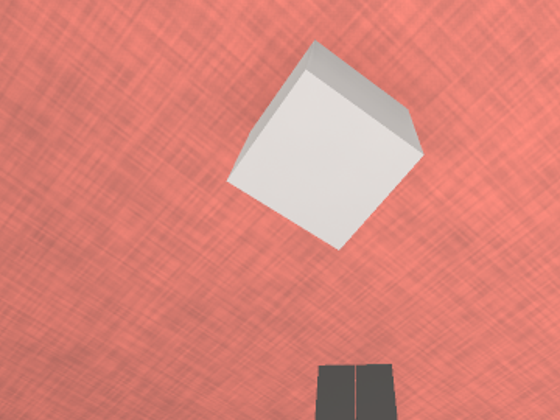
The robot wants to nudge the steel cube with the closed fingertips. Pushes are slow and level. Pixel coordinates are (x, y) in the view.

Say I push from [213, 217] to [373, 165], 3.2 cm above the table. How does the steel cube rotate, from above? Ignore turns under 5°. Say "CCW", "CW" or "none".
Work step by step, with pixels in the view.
In the view, it goes mostly right.
The center of mass is at [326, 141].
The push's line passes below the center of mass.
Pushing right, below the center of mass, turns it counterclockwise.
Answer: CCW
